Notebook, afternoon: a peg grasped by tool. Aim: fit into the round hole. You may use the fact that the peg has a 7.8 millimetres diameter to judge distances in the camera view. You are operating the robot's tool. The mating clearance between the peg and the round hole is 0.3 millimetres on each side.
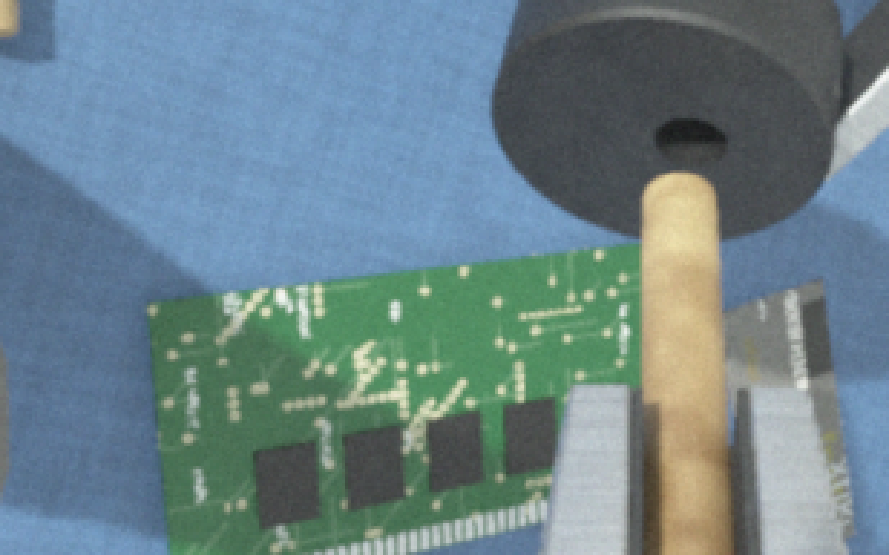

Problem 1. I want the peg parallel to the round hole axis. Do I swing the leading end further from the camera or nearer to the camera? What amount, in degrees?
11 degrees nearer
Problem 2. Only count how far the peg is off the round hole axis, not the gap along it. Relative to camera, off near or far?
Near
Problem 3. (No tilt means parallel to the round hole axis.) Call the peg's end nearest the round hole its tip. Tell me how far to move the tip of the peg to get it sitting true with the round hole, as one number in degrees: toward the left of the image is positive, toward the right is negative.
-7°
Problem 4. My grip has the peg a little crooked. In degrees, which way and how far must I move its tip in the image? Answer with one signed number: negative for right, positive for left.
-7°
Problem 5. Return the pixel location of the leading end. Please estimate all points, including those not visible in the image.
(679,196)
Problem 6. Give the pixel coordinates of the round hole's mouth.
(691,142)
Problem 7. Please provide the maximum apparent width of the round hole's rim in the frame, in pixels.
74
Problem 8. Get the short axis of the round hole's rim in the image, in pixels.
49
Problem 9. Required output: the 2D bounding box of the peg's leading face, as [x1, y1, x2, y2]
[651, 174, 707, 217]
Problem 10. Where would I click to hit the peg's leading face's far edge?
(676,217)
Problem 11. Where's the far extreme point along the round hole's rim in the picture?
(687,166)
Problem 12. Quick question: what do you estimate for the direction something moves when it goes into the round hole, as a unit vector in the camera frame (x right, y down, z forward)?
[0.13, -0.80, 0.59]
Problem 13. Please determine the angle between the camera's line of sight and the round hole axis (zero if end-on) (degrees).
49
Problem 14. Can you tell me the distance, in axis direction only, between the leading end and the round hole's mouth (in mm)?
12.0
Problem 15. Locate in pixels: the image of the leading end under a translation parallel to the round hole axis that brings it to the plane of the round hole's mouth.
(693,113)
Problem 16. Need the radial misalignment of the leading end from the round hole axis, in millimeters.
5.0
